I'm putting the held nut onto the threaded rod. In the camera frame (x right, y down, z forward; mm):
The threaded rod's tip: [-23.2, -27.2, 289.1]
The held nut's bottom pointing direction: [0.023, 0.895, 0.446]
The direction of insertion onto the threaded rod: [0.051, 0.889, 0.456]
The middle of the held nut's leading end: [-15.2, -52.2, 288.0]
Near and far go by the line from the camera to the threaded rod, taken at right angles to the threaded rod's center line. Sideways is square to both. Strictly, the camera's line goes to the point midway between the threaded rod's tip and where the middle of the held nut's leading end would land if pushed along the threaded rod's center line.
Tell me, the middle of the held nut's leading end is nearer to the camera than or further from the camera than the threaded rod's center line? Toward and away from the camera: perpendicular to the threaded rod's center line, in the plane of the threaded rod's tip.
Further
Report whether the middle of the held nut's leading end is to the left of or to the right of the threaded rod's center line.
Right
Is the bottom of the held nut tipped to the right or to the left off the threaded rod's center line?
Left
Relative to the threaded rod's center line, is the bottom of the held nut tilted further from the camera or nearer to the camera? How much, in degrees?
Nearer, 1°
